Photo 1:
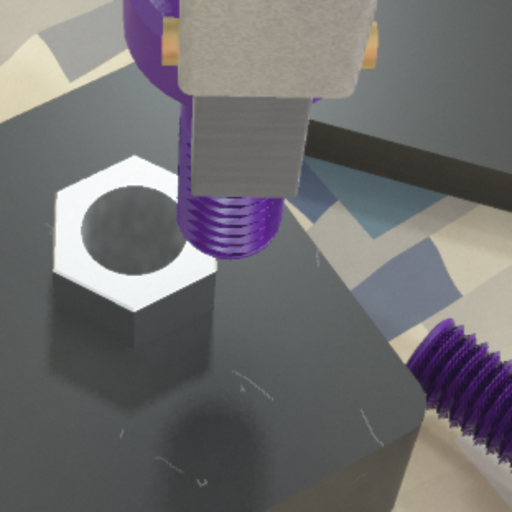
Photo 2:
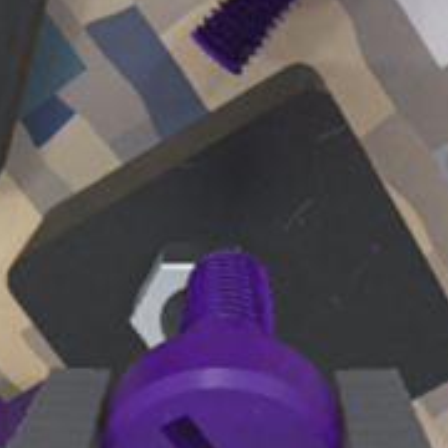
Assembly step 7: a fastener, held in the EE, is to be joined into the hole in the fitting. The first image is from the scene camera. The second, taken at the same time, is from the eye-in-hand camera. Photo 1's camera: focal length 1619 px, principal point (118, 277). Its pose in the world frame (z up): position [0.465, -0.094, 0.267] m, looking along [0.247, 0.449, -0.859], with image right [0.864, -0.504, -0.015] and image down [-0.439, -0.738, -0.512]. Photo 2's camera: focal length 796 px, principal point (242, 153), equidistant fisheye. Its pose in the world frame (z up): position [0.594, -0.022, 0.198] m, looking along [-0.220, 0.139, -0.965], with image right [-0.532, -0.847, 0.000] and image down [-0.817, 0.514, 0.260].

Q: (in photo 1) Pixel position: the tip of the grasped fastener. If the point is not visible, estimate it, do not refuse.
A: (228, 217)
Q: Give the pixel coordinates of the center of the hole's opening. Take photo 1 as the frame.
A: (134, 229)
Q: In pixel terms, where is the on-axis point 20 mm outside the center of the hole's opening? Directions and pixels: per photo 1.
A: (133, 157)
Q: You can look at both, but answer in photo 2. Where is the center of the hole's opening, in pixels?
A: (200, 321)
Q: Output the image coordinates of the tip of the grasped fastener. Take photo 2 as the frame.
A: (228, 287)
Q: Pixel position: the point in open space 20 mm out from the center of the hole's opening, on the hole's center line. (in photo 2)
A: (195, 370)
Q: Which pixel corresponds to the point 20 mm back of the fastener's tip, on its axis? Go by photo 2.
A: (226, 338)
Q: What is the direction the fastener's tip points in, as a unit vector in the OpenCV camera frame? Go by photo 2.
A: [0.00, -0.26, 0.97]
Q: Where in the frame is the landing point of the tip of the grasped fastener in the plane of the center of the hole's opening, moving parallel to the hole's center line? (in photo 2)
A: (229, 258)
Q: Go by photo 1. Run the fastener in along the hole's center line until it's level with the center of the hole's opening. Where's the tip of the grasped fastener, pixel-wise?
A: (224, 264)
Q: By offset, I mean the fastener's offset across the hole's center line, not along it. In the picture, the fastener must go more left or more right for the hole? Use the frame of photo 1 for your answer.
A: More left
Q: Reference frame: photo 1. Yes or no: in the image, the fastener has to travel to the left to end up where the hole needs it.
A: Yes
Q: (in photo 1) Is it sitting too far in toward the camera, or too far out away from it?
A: Too far in toward the camera
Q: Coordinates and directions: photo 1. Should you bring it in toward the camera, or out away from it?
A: Out away from it
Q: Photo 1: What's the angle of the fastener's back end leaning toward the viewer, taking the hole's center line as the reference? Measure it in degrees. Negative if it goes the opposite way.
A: 0
